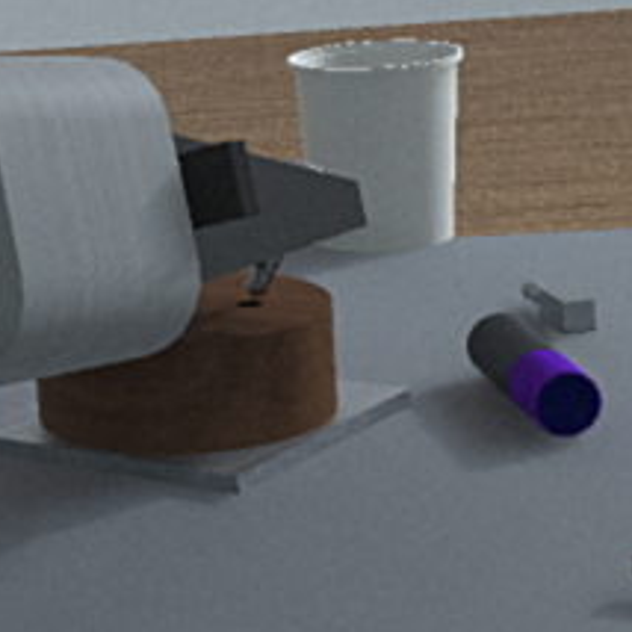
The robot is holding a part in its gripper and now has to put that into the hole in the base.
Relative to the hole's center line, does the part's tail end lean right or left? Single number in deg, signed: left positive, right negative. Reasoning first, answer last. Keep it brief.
Tip at (253, 295)
30 mm back along its center line: (313, 168)
If it were straight, that would be at (245, 158)
The difference has a component of 67.8 px right
At about 4.82 px/mm, that's 67.8 / 4.82 = 14.1 mm
Its tail end leans asin(14.1 / 30) = 28° that way, so its tip points left
Answer: -28
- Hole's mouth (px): (249, 303)
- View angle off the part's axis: 85°
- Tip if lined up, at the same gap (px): (248, 297)
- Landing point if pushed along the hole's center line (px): (253, 301)
